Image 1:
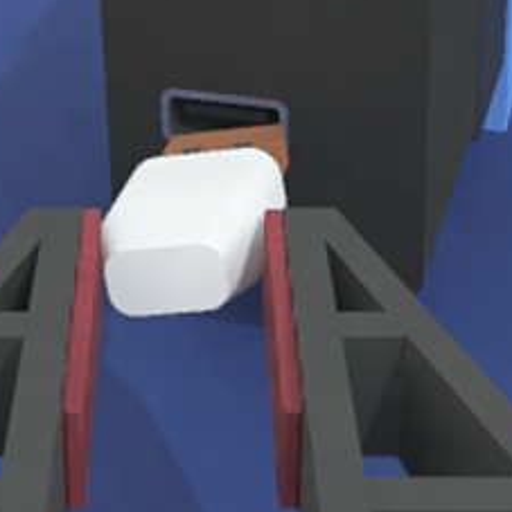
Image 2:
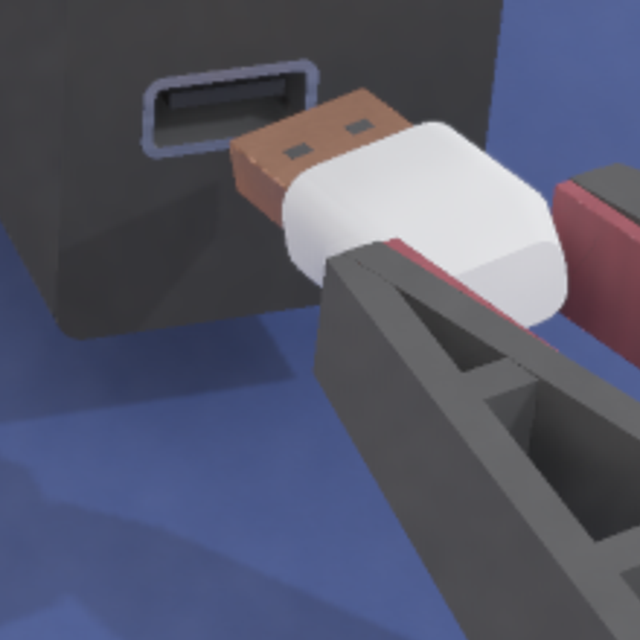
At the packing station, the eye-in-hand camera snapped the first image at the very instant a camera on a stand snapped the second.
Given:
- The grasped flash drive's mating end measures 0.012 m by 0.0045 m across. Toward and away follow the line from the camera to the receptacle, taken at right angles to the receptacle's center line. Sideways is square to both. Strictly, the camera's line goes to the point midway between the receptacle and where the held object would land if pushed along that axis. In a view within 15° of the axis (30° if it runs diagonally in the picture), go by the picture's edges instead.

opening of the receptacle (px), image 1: (224, 122)
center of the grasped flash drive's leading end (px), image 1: (230, 149)
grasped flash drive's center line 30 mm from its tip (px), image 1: (171, 269)
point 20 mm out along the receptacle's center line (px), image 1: (167, 214)
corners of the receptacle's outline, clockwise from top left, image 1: (168, 95), (279, 108), (280, 150), (170, 136)
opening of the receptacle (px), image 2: (229, 109)
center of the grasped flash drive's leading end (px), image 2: (300, 139)
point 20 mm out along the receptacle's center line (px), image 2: (315, 239)
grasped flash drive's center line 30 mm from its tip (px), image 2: (485, 286)
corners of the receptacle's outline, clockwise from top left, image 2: (155, 89), (308, 69), (303, 128), (151, 148)
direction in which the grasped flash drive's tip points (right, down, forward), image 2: [-0.39, -0.53, 0.75]
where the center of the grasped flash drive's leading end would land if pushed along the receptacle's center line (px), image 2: (267, 89)
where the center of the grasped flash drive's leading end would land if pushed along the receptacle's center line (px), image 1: (250, 115)

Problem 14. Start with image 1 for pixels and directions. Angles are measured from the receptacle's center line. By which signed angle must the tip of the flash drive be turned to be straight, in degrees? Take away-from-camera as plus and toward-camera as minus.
-10°

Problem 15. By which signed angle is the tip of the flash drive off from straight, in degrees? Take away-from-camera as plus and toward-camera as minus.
+10°

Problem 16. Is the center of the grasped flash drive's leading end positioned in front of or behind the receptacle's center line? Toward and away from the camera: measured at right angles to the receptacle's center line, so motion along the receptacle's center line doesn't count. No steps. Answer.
in front

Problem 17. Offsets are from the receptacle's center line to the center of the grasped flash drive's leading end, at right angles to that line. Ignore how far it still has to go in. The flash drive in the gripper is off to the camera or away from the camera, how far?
To the camera, 2.6 mm.

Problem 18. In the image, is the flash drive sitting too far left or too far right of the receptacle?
Right

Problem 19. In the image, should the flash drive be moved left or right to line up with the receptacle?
Left

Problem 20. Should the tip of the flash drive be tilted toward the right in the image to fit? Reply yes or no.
yes

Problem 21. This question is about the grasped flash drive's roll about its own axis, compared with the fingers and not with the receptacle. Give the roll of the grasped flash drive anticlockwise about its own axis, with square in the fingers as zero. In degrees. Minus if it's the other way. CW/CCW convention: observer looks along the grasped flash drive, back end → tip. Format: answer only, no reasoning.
11

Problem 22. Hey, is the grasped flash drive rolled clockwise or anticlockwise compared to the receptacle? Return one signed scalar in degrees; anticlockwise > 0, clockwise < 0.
11

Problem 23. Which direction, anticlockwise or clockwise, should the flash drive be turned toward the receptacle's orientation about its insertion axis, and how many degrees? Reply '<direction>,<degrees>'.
clockwise,11

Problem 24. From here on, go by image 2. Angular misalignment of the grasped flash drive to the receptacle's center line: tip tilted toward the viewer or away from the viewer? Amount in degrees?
away, 3 deg

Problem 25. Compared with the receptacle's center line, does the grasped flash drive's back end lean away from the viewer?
no
